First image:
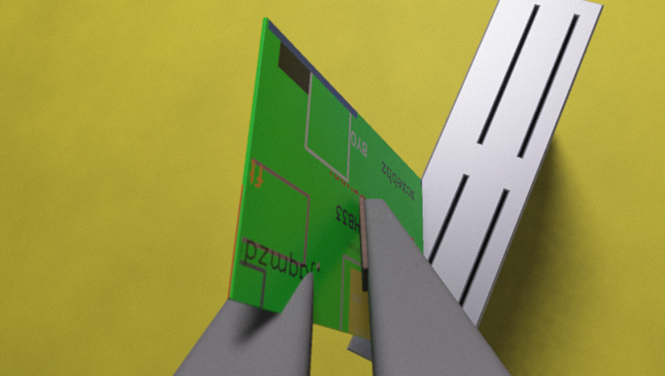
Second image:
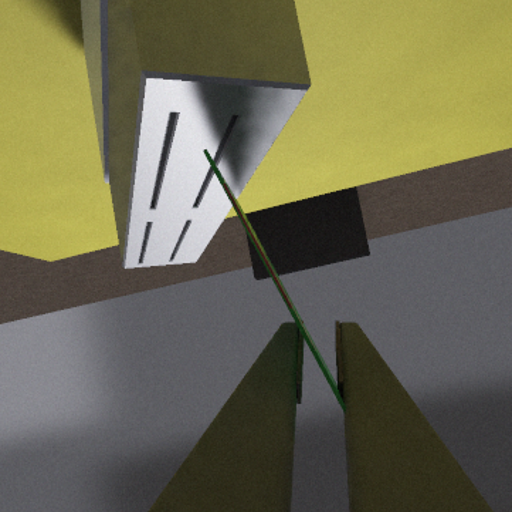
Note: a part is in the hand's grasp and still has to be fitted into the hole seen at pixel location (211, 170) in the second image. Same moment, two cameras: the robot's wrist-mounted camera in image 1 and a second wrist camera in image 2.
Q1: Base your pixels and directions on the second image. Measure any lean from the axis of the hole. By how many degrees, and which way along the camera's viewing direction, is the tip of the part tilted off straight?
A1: 4° toward the camera

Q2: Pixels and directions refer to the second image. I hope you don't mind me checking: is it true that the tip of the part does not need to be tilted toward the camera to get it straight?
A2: Yes

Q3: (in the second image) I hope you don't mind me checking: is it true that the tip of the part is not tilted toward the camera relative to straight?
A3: No

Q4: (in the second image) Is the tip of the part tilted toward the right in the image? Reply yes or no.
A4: no

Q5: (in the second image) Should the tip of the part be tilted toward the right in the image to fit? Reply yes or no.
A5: yes

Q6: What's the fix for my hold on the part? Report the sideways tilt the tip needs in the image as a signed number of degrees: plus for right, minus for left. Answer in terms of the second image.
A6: 18°

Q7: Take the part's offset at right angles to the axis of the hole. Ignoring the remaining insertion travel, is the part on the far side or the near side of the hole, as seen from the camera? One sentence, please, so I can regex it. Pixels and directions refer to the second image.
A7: It is on the near side.

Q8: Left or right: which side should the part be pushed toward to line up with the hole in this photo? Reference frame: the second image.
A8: left
